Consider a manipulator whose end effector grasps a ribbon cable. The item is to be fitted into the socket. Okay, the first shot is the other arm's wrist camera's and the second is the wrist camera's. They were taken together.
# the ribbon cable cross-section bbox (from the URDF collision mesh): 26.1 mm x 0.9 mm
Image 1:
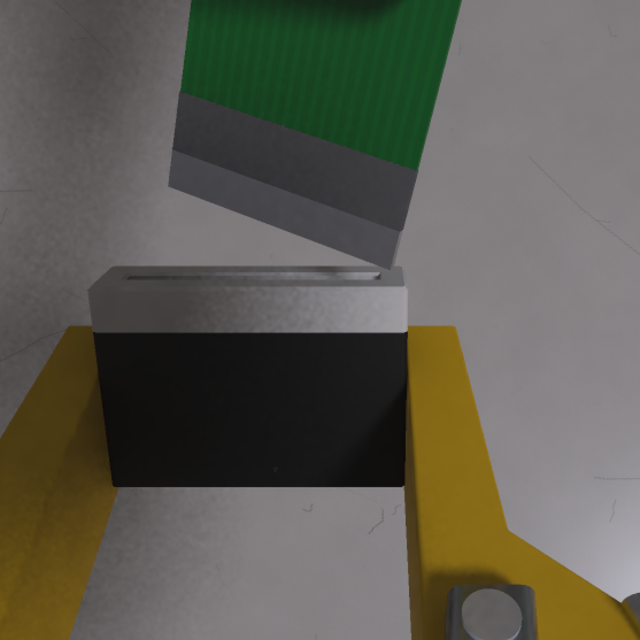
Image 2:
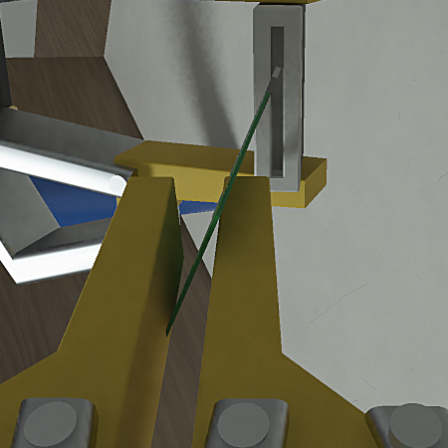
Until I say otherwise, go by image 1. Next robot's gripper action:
Swing the ribbon cable's rear end 12 degrees left and 7 degrees farther from the camera, pivoting on its tip. Roll it 23 degrees counterclockwise, as seen from its rear end. Shift the ribbon cable 0.3 cm left and 0.4 cm farther from the camera. Then guide it straight in.
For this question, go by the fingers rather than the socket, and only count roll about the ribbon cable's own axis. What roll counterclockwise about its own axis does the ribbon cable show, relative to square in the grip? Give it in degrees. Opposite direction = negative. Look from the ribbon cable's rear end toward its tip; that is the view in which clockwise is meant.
-22
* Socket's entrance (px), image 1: [252, 275]
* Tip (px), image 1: [276, 225]
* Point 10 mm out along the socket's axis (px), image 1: [247, 184]
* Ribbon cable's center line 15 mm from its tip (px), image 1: [303, 76]
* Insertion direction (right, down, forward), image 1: [0.00, 0.94, 0.35]
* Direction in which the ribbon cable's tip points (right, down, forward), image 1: [-0.22, 0.87, 0.43]
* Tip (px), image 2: [251, 131]
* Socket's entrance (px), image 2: [277, 104]
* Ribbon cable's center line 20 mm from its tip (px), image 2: [225, 193]
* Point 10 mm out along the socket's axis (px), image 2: [273, 117]
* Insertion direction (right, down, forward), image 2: [0.06, -0.35, 0.94]
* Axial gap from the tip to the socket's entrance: 0.7 cm
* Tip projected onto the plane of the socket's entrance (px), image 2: [254, 121]
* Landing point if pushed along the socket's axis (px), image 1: [278, 287]
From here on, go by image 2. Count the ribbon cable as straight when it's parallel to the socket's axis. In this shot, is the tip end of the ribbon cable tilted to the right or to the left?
It's tilted to the right.
